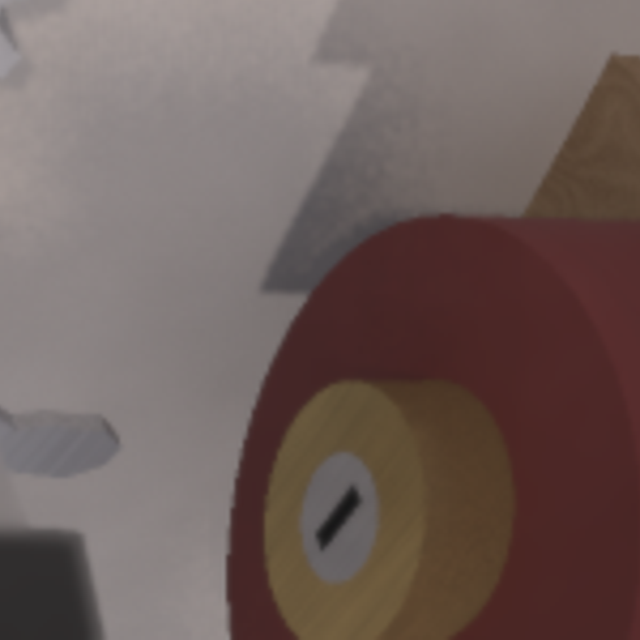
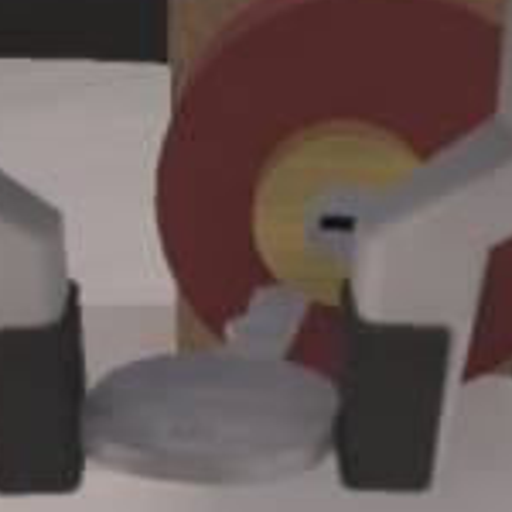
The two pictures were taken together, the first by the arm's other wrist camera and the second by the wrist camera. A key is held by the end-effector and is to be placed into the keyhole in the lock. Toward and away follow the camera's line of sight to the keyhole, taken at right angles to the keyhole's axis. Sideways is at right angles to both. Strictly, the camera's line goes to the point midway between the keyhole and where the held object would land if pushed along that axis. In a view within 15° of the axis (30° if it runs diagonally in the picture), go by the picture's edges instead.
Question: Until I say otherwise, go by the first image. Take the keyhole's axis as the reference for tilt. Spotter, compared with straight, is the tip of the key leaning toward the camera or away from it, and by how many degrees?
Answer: Away from the camera, 10.3°
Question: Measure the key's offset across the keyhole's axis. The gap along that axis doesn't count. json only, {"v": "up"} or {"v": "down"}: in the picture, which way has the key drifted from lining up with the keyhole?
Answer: {"v": "up"}
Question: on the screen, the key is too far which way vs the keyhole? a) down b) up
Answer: b
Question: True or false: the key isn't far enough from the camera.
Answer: True
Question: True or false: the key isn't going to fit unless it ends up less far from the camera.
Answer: False
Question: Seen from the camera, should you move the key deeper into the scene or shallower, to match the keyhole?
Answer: Deeper
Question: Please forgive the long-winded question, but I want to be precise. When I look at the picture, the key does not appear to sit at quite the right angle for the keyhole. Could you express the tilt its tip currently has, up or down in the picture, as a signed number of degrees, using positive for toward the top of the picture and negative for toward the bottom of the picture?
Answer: -3.8°
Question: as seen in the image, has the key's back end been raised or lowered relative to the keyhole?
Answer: it's been raised.
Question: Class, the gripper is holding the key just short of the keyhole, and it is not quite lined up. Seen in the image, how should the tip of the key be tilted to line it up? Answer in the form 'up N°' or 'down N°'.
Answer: up 3.8°
